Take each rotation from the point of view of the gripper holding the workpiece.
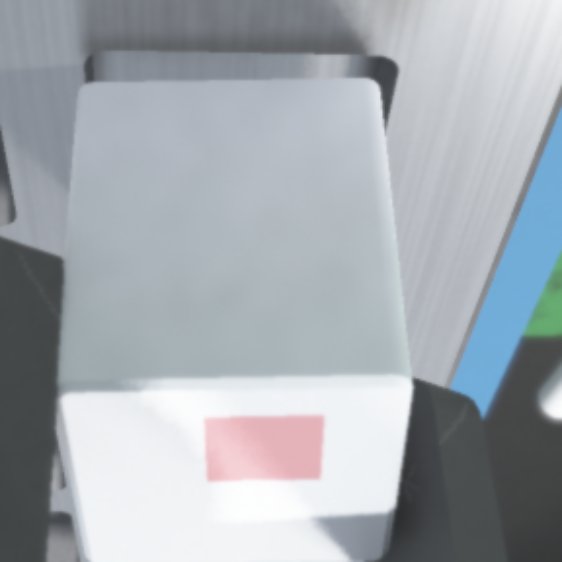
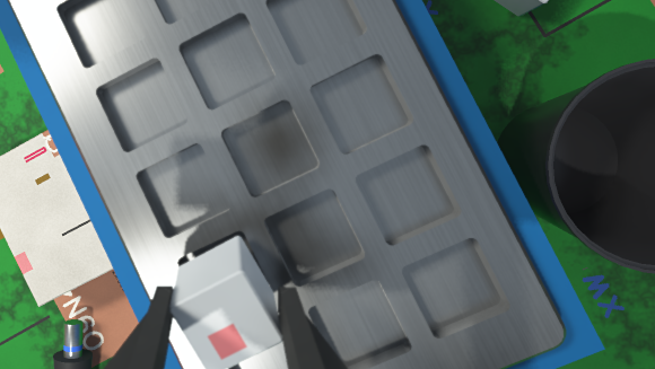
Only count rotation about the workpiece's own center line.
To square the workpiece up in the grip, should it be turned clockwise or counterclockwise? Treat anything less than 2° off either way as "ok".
clockwise
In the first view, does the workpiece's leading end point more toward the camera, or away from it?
away
